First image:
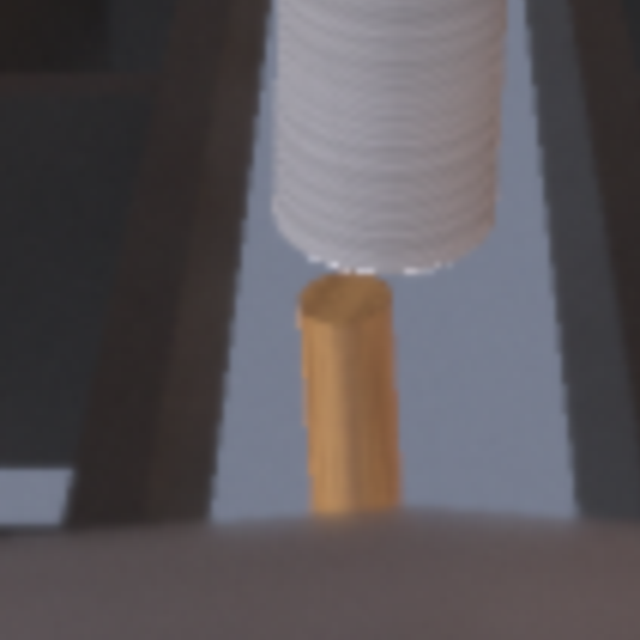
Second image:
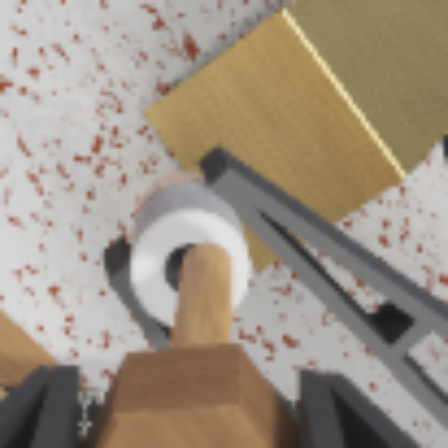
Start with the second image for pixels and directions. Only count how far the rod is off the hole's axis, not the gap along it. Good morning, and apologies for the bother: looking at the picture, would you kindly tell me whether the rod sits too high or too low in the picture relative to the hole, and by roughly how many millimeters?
Too high, by 1.0 mm
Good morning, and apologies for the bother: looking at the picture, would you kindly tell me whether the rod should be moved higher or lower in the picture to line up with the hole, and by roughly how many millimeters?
Lower, by 1.0 mm
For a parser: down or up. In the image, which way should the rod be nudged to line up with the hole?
down
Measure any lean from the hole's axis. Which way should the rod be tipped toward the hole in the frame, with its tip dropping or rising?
dropping
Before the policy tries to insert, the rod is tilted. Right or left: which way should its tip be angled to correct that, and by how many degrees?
Left, 2 degrees
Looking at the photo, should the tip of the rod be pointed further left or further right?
It should be pointed further left.
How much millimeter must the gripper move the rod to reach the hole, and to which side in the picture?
1.6 mm to the left
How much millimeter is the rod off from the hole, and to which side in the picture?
1.6 mm to the right
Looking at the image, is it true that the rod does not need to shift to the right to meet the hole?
Yes
